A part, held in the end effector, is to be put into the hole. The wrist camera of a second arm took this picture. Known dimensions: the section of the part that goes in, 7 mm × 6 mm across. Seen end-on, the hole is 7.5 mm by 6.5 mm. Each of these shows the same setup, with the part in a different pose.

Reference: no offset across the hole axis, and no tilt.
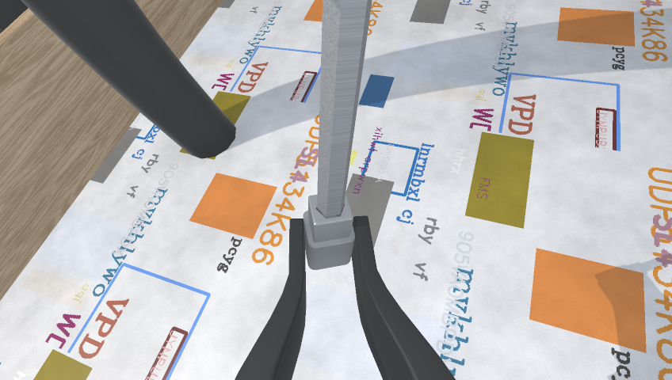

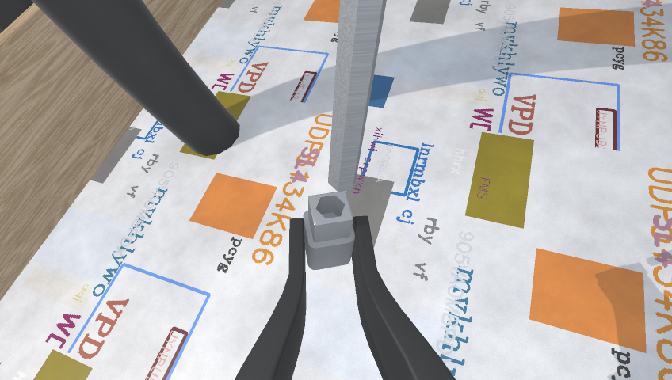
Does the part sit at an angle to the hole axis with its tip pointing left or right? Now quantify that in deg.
0°
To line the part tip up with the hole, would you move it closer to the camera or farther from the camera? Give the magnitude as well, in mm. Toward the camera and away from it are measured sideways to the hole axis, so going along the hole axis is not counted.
2.9 mm closer
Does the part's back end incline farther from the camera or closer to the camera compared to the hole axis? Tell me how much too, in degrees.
0°
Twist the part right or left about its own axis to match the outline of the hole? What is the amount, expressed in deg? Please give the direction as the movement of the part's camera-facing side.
0°
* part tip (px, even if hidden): x=342, y=181
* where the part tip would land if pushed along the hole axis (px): x=340, y=198
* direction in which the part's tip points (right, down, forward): [-0.06, 0.58, 0.81]
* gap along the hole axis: 7.0 mm

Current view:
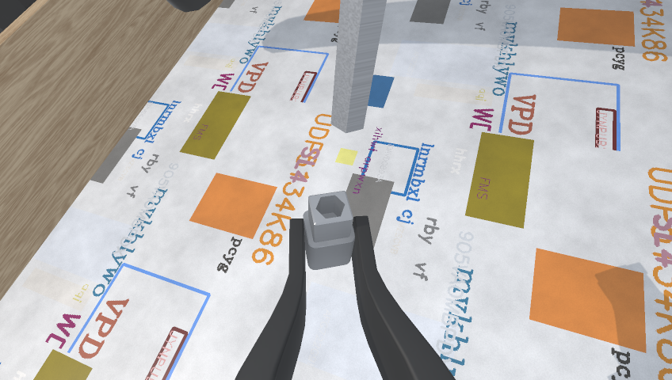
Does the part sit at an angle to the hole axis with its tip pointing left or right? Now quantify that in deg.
1° left
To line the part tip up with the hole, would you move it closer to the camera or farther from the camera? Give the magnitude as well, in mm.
0.5 mm closer
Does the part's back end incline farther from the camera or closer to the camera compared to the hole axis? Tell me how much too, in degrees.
1° closer
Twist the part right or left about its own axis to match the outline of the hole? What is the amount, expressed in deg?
10° left
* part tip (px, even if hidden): x=347, y=121
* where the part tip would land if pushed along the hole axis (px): x=338, y=205
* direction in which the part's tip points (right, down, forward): [-0.07, 0.57, 0.82]
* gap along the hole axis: 28.9 mm

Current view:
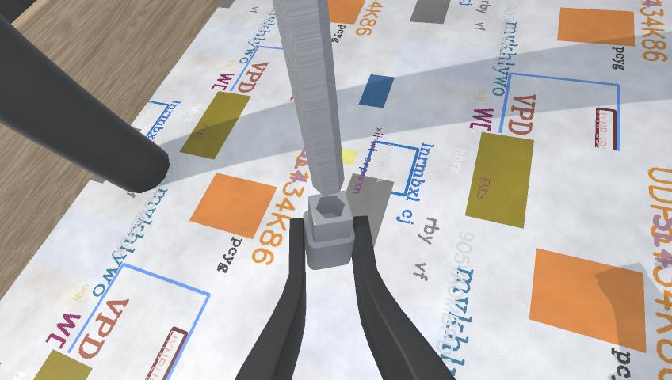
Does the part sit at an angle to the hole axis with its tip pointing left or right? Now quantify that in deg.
7° right
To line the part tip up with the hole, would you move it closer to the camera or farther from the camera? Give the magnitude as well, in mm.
2.8 mm farther
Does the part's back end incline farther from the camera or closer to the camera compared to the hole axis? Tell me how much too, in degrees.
1° closer
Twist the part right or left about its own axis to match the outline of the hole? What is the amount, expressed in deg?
0°
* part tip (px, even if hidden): x=328, y=184
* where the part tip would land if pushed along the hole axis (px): x=326, y=215
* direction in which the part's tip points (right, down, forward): [0.07, 0.57, 0.82]
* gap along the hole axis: 13.1 mm

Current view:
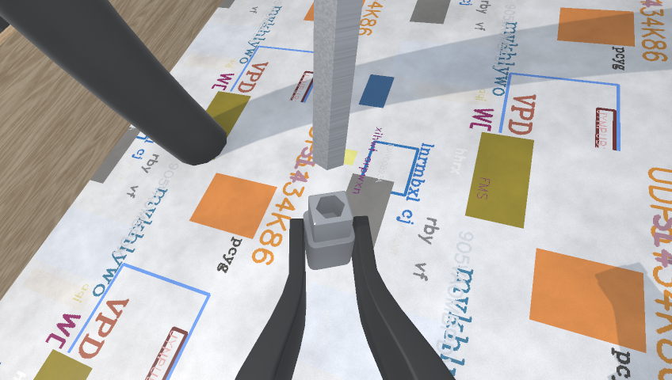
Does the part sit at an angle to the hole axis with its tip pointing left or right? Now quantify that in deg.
0°
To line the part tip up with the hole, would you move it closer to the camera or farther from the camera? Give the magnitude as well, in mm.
3.1 mm farther
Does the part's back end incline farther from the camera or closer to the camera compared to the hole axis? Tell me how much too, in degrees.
0°
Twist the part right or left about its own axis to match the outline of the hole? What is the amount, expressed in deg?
12° left
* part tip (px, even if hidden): x=328, y=157
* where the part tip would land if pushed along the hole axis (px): x=325, y=216
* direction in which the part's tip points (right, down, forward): [-0.06, 0.58, 0.81]
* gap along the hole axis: 22.1 mm

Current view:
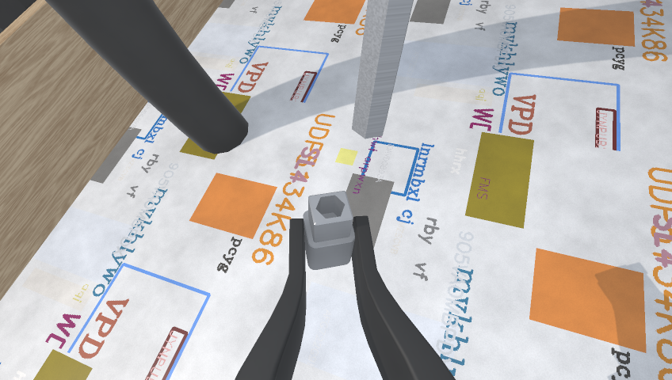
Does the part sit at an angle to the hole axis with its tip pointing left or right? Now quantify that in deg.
0°
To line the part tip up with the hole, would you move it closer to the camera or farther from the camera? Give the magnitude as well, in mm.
2.2 mm closer
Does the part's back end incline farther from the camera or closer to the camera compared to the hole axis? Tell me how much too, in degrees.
0°
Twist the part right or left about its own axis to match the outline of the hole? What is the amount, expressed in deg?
3° left
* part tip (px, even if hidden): x=368, y=127
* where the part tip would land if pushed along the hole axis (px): x=355, y=202
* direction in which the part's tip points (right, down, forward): [-0.05, 0.58, 0.81]
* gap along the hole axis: 26.3 mm
